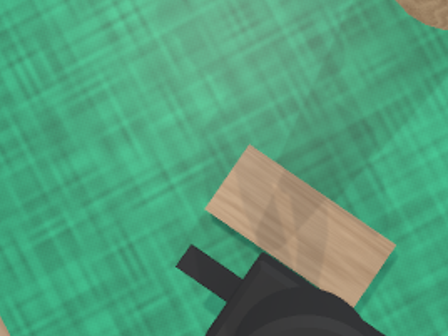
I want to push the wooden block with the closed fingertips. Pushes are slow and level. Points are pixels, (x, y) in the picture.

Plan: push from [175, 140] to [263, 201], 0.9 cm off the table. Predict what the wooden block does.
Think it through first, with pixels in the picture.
In the picture, it goes mostly right.
The center of mass is at [300, 225].
The push's line passes through the center of mass.
Pushing right, through the center of mass, slides it with almost no turn.
Answer: It slides along with almost no turn.
